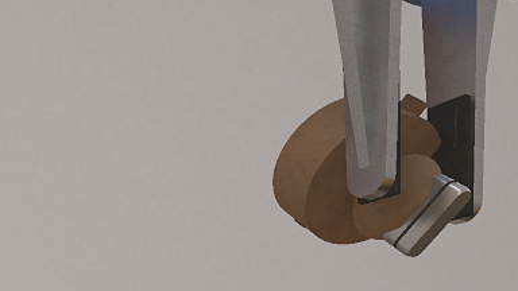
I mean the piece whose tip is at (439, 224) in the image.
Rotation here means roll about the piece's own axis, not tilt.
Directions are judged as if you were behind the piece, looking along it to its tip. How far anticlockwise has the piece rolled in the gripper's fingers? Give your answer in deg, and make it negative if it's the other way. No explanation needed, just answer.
+7
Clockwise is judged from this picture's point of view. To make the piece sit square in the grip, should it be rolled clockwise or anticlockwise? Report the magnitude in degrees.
7° anticlockwise
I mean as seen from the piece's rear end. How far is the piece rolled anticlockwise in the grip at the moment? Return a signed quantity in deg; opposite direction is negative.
+7
